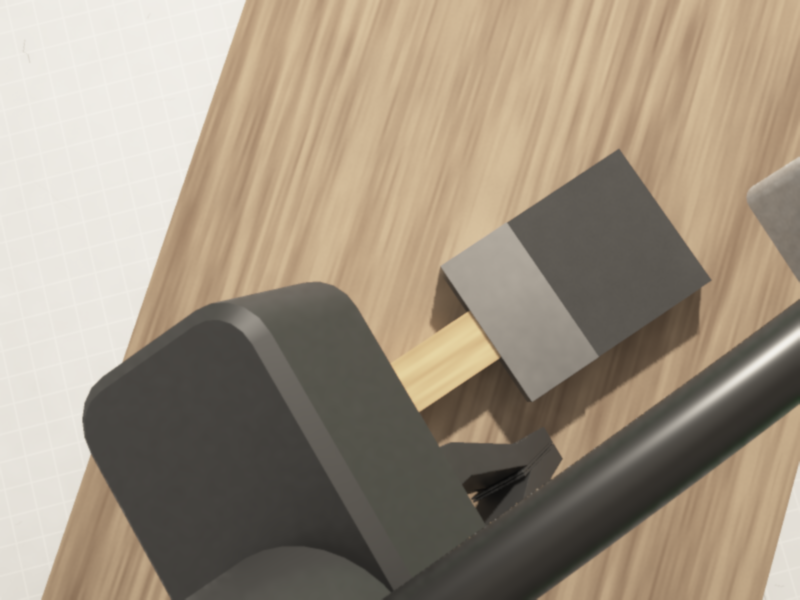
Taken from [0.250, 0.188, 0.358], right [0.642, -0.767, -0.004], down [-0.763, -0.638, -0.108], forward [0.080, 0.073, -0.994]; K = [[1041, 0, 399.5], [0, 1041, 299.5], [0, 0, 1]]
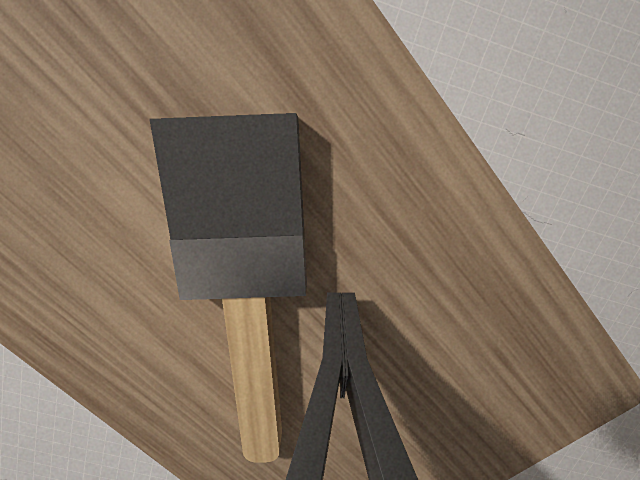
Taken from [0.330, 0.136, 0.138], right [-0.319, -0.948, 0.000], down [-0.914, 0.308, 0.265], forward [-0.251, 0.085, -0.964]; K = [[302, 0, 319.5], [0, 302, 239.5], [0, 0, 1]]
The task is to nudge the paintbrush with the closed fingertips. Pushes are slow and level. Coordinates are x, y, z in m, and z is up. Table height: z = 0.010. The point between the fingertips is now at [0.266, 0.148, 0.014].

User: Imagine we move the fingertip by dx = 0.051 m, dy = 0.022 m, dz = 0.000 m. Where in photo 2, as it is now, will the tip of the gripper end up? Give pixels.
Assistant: [252, 214]

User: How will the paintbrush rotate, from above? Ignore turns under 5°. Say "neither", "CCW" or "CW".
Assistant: CCW

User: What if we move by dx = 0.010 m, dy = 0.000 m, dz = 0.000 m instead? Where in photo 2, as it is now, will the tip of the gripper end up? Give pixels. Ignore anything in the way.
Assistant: [332, 285]

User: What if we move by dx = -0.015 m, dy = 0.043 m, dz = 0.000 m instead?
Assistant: [262, 358]
